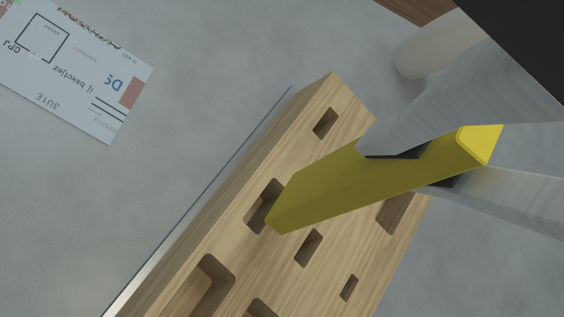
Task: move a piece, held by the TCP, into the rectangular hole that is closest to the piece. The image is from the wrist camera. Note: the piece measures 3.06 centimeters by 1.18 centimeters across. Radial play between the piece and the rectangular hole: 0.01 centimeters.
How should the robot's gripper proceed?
Tilt the piece's rear end 4 degrees toward the bottom of the picture and 7 degrees further from the camera, pivoting on its leading end. Roll it 4 degrees clockwise, as seen from its rear end. Move the piece 2.3 mm toward the top of the picture. Then guide it straight in.
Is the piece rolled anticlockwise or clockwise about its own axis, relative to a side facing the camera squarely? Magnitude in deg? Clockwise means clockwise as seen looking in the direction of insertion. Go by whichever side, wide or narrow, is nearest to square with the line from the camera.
anticlockwise, 30 degrees
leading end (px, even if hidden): [288, 203]
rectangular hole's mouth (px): [266, 205]
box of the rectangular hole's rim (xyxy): [241, 176, 289, 236]
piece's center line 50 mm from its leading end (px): [341, 179]
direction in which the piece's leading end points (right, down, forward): [-0.41, 0.27, 0.87]
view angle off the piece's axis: 28 degrees
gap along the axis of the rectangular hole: 19.7 mm
